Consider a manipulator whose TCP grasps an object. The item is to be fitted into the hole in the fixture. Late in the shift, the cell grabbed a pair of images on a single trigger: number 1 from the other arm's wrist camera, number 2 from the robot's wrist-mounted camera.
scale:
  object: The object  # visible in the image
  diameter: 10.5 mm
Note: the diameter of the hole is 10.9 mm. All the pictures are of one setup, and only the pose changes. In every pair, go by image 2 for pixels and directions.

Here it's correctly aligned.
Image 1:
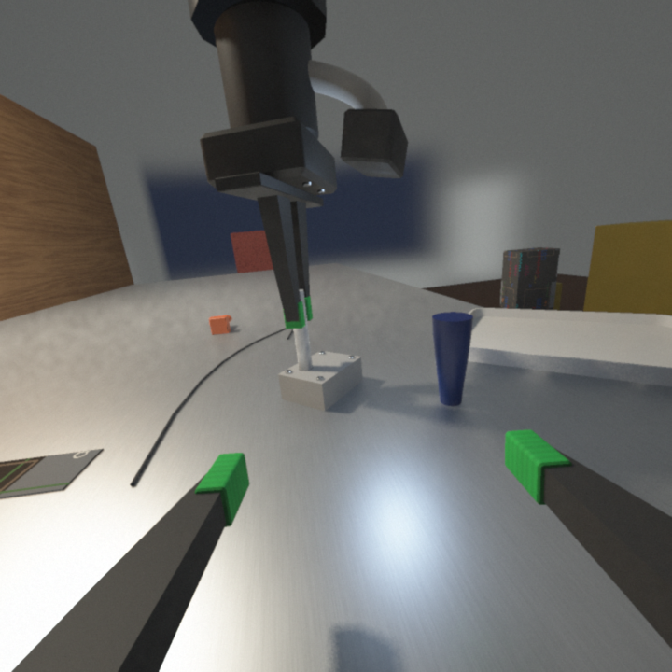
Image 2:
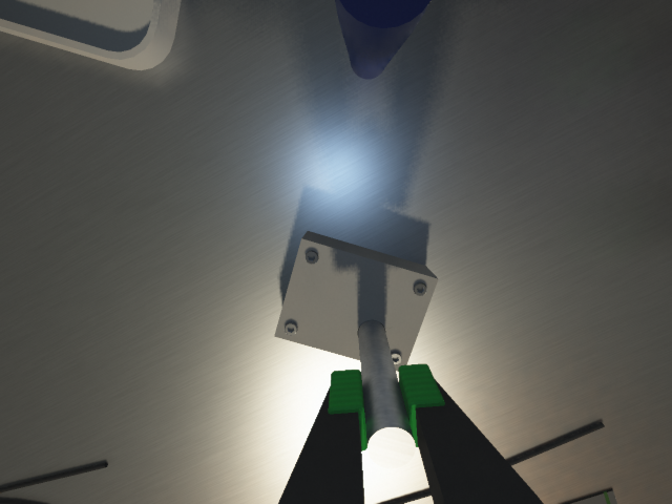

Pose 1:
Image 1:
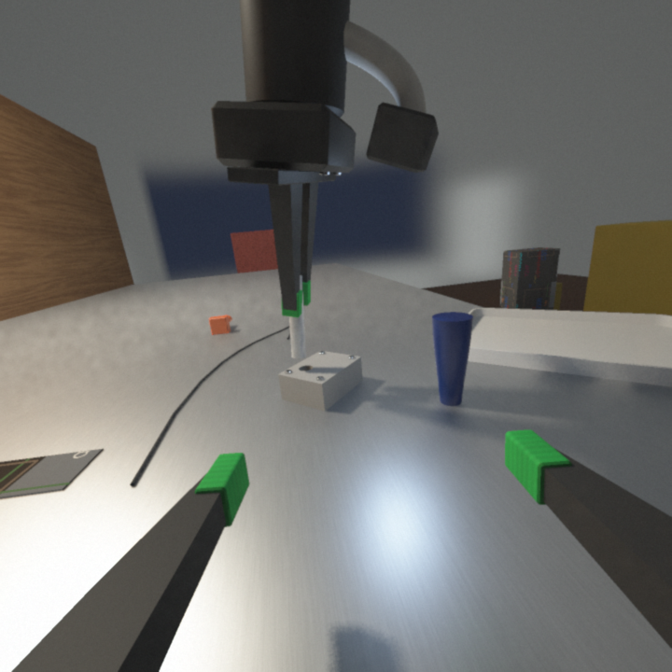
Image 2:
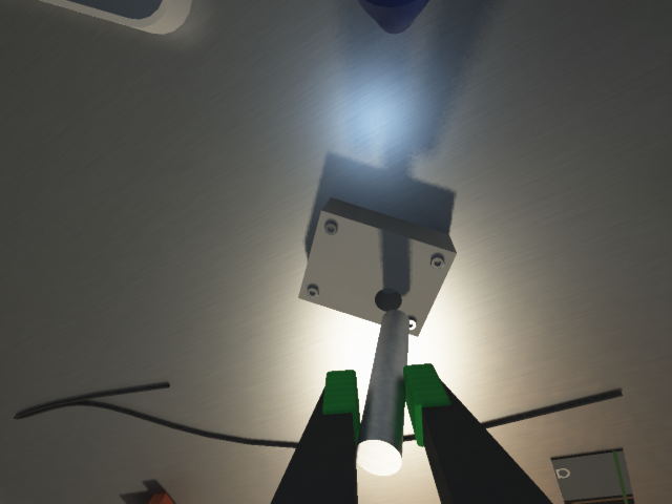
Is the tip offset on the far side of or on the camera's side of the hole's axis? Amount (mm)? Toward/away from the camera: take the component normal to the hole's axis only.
far side, 3.0 mm
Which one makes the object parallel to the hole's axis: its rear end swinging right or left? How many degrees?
right, 4 deg
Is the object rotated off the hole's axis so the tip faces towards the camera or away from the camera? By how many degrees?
away, 3 deg
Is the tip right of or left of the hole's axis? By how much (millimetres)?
right, 3.1 mm
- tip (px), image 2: (395, 321)
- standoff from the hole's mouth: 10.8 mm
